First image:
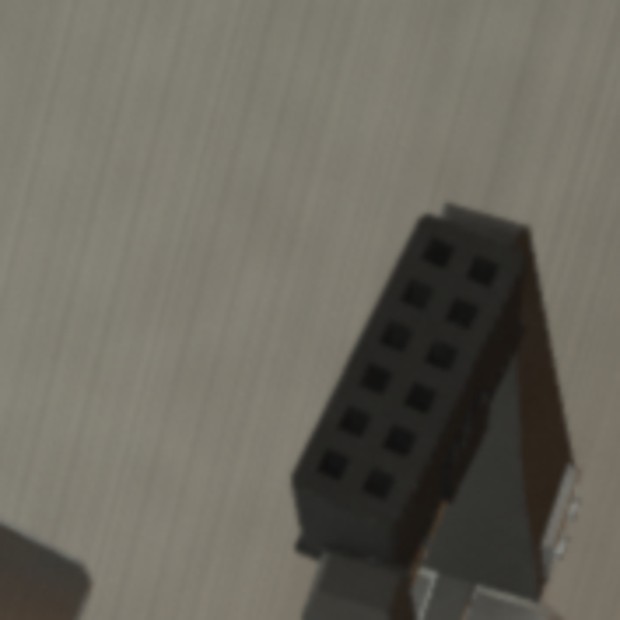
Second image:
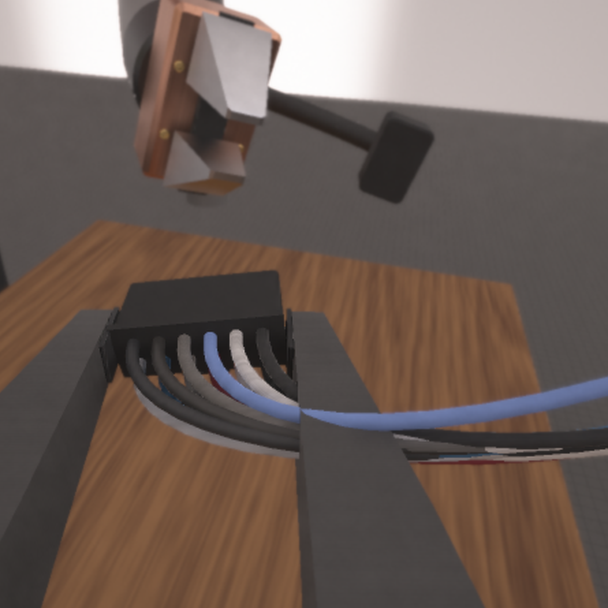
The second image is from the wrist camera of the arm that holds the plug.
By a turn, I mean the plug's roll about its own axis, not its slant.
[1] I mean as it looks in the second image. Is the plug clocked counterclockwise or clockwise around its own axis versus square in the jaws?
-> counterclockwise
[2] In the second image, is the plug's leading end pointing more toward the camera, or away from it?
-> away
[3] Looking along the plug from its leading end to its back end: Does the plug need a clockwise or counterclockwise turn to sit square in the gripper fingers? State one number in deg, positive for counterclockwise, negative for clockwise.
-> 7
